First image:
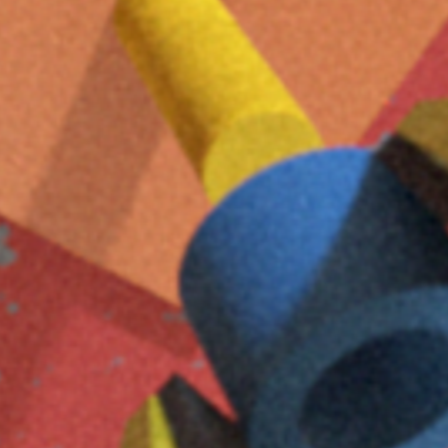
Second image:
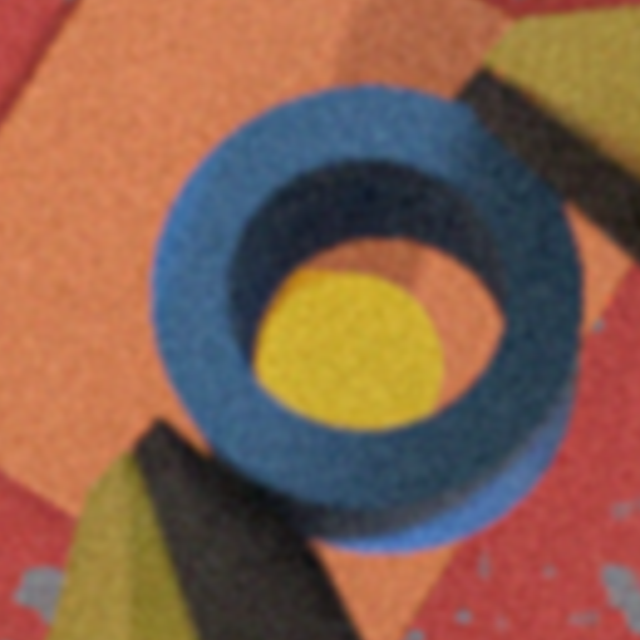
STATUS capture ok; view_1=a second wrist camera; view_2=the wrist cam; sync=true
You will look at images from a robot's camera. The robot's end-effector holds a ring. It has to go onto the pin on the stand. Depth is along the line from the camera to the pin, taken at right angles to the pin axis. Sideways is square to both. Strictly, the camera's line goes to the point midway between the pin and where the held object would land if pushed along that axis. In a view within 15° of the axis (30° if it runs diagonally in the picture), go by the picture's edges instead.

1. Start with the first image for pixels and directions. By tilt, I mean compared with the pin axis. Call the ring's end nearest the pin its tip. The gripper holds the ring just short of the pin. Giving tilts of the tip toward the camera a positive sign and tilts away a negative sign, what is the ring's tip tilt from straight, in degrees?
+16°
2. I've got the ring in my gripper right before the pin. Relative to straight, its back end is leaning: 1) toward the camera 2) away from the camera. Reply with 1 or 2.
2
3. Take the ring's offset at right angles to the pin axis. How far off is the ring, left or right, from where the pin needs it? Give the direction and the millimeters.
0.9 mm left
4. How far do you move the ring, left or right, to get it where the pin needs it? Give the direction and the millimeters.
0.9 mm right
